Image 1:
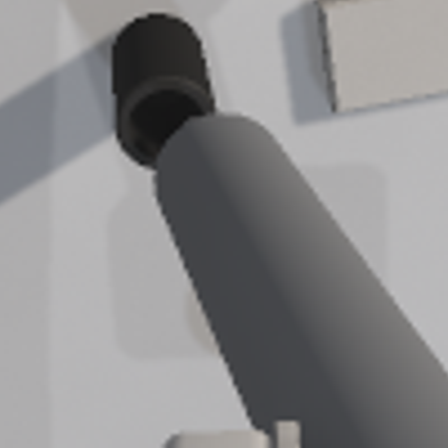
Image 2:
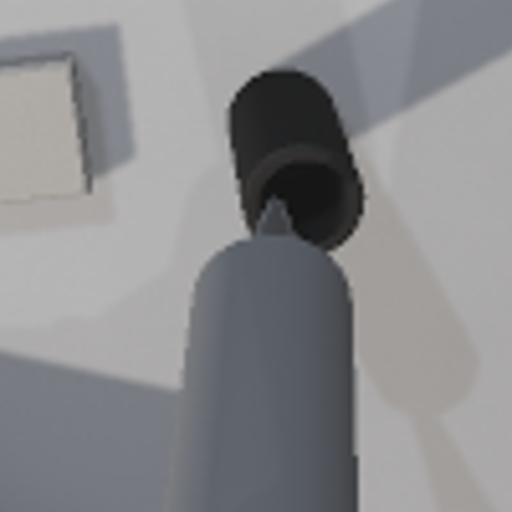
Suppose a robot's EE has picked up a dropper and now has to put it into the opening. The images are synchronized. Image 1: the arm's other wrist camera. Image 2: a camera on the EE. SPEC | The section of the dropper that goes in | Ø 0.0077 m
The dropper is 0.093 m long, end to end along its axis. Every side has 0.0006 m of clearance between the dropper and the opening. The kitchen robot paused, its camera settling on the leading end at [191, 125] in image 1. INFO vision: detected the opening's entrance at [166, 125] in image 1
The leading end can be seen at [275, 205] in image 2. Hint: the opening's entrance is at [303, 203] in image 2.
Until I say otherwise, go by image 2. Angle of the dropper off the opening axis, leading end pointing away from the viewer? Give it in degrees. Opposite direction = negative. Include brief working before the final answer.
If it were straight, the dropper would be seen about 24° from end-on
It's seen about 28° from end-on
Its tail end leans 28 - 24 = 4° away from the viewer, so its leading end points toward the viewer
So: -4

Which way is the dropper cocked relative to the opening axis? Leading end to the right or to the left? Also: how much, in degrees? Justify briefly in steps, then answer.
Leading end at [275, 205]
30 mm back along its center line: [268, 383]
If it were straight, that would be at [307, 355]
The difference has a component of 45.1 px to the left
At about 12.62 px/mm, that's 45.1 / 12.62 = 3.6 mm
Its tail end leans asin(3.6 / 30) = 7° that way, so its leading end points to the right
So: 7° right
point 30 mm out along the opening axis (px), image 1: [184, 248]
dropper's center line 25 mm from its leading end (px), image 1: [233, 200]
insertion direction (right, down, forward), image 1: [-0.06, -0.22, 0.97]
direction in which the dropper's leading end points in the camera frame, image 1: [-0.16, -0.12, 0.98]
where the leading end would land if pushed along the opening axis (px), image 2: [275, 204]
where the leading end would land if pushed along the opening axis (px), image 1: [190, 124]

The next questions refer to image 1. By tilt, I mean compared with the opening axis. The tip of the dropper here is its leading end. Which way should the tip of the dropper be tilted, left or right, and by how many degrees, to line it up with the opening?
Right, 6 degrees

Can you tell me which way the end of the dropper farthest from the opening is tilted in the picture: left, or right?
Right
